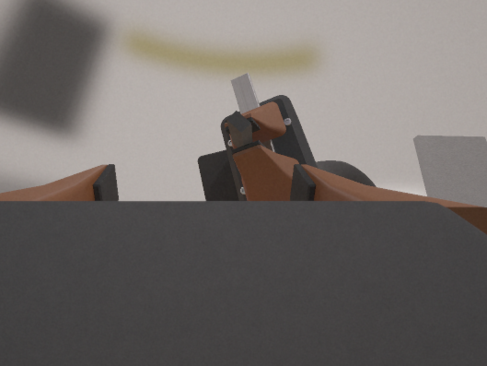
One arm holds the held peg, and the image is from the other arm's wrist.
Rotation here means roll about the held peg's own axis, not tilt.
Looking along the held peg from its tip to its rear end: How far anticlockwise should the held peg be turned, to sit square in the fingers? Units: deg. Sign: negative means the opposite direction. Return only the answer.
-30
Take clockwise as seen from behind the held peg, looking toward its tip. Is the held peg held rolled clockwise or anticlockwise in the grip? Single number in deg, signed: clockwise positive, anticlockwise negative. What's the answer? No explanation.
30
